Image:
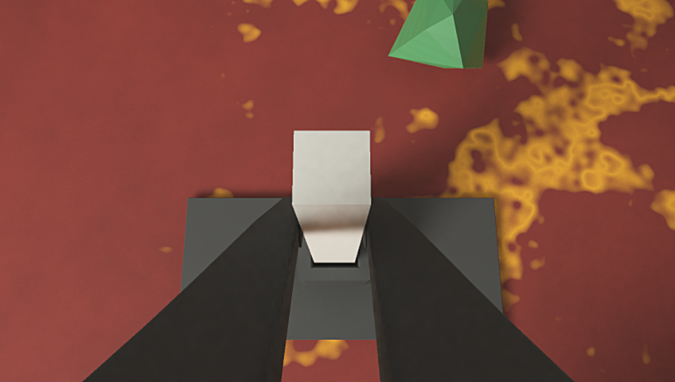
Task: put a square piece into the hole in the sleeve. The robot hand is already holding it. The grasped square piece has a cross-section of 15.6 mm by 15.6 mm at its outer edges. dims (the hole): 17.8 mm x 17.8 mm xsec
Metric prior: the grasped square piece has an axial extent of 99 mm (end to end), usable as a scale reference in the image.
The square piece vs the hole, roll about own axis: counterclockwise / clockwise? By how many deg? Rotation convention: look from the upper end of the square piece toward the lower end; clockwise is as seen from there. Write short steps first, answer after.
Across its lower end, its midline runs from (314, 242) to (354, 242)
Matched to the hole, that would run from (314, 242) to (354, 242)
So it's rolled about 0°
Answer: 0 degrees
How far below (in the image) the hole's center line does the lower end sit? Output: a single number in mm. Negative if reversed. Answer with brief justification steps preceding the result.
Lower end at (334, 242), hole at (335, 243)
Gap along the axis ≈ 1.1 mm
Pushed straight in, it lands at (334, 242)
Its miss has a component of 0.4 px up in the image
Scale that way ≈ 2.51 px/mm
Offset = 0.4 / 2.51 = 0.2 mm
Answer: -0.2
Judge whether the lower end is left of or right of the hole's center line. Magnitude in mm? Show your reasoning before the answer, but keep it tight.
Lower end at (334, 242), hole at (335, 243)
Gap along the axis ≈ 1.1 mm
Pushed straight in, it lands at (334, 242)
Its miss has a component of 1.0 px left
Scale that way ≈ 2.53 px/mm
Offset = 1.0 / 2.53 = 0.4 mm
Answer: 0.4 mm left
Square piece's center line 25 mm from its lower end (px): (334, 231)
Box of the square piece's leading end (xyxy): [314, 223, 354, 262]
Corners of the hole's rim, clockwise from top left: (313, 221), (357, 221), (358, 265), (312, 265)
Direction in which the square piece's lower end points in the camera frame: [0.00, 0.25, 0.97]
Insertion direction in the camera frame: [0.00, 0.25, 0.97]
